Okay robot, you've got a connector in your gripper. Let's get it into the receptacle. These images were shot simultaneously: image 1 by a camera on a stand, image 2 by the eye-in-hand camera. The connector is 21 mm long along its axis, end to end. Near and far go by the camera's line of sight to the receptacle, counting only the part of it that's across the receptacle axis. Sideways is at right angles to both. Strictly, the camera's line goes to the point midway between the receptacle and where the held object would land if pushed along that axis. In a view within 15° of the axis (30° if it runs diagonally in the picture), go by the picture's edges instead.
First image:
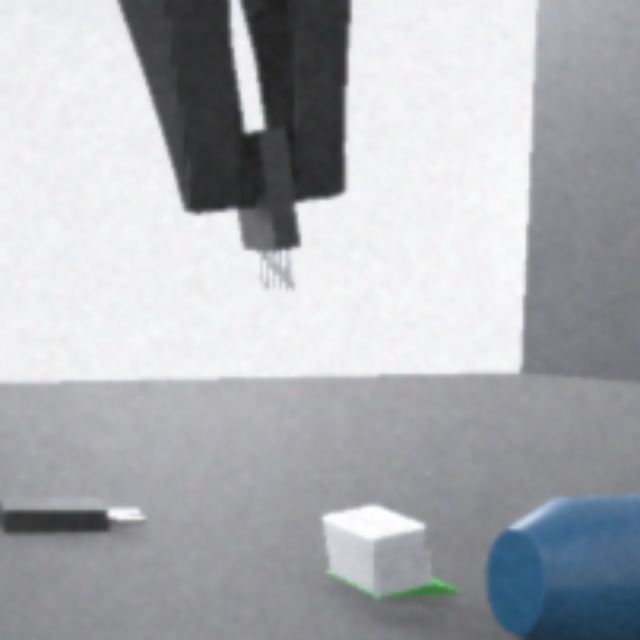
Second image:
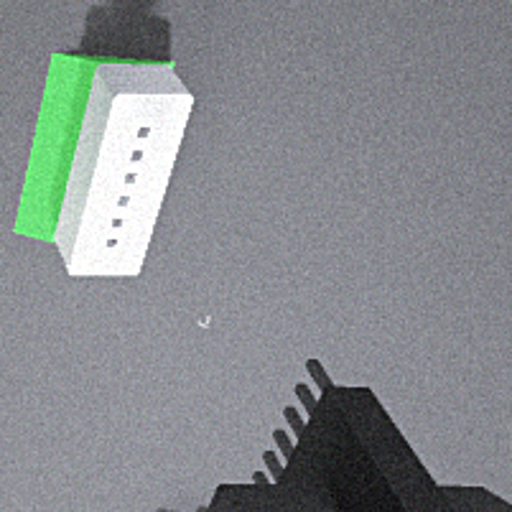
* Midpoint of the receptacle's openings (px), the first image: (372, 521)
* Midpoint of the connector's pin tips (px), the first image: (277, 290)
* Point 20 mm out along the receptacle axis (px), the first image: (352, 379)
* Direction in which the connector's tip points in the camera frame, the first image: [0.11, 0.98, 0.17]
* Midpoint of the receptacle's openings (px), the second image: (127, 190)
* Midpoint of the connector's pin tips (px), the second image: (283, 420)
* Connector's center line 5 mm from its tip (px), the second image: (303, 456)
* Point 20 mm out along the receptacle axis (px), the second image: (181, 290)
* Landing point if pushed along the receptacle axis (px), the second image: (175, 235)
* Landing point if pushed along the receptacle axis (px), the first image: (313, 526)
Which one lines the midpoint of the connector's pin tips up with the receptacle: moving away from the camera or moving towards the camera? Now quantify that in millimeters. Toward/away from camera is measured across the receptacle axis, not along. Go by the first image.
Towards, 3.1 mm
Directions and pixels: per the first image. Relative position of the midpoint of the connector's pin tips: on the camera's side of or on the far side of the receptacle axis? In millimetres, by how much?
Far side, 3.1 mm
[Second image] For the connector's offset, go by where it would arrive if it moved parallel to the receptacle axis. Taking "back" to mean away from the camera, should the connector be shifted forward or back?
forward
